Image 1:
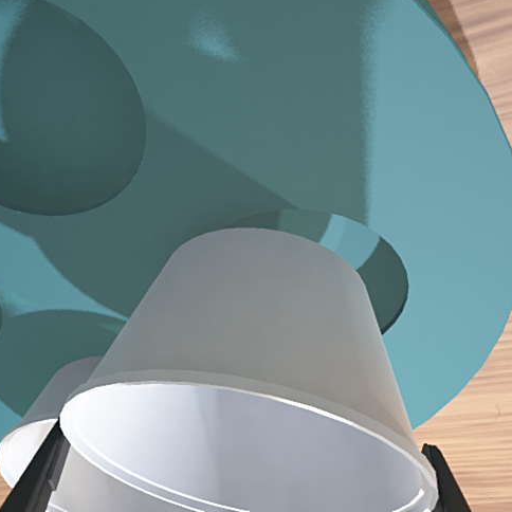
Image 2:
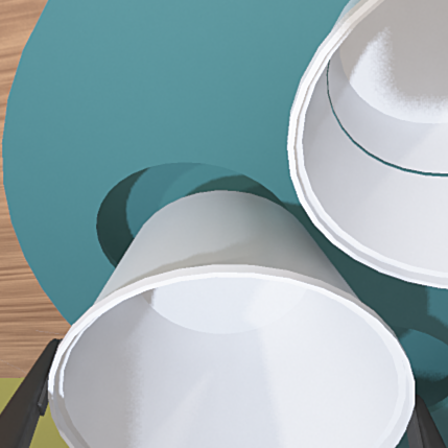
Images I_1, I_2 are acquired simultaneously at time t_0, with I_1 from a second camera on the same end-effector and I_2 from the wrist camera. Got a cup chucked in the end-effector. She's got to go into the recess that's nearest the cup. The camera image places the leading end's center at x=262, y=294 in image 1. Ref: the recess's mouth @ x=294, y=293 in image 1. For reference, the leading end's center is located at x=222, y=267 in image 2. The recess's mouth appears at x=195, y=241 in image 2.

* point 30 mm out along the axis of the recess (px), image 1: x=296, y=397
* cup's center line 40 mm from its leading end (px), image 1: x=238, y=459
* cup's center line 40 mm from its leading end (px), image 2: x=227, y=401
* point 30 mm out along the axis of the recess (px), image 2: x=180, y=338
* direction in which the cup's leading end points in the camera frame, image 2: [0.03, -0.47, 0.88]
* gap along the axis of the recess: 4.4 mm
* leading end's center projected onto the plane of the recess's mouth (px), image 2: x=223, y=255
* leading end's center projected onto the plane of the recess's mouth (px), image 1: x=263, y=281
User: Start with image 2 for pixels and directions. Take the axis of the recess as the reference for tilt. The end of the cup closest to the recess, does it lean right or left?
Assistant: It leans left.
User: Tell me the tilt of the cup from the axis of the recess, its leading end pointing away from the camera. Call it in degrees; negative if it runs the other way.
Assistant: +8
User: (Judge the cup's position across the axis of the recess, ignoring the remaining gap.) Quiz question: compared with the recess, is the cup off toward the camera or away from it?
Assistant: Away from it
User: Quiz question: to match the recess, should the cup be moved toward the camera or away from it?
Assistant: Toward it
